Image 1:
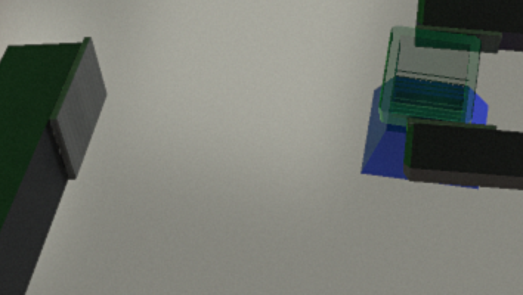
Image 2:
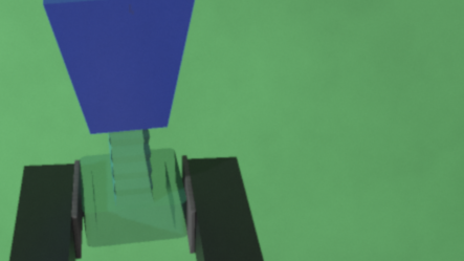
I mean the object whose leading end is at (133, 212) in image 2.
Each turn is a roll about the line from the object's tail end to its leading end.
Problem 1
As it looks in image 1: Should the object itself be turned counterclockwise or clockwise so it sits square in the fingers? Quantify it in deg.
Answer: Counterclockwise, 3°
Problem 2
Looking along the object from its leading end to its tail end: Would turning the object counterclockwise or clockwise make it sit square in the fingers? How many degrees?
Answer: Counterclockwise, 3°
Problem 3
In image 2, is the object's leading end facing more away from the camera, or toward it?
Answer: Away
